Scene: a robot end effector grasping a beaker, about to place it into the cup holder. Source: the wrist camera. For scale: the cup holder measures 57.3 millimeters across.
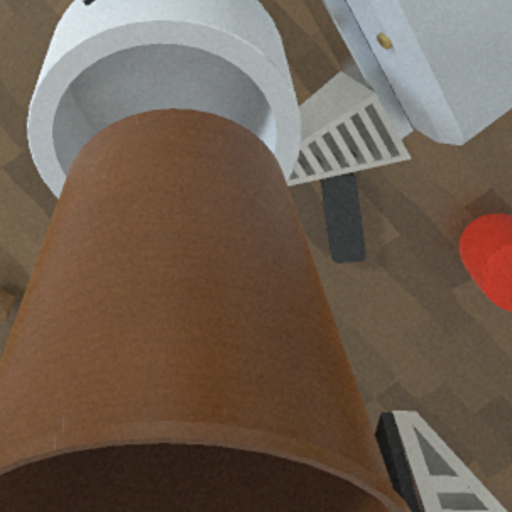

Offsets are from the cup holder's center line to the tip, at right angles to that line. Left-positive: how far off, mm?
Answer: -3.1 mm
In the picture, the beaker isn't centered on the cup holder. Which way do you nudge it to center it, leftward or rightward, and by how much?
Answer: Leftward, 3.1 mm
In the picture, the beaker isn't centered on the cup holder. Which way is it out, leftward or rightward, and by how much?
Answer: Rightward, 3.1 mm
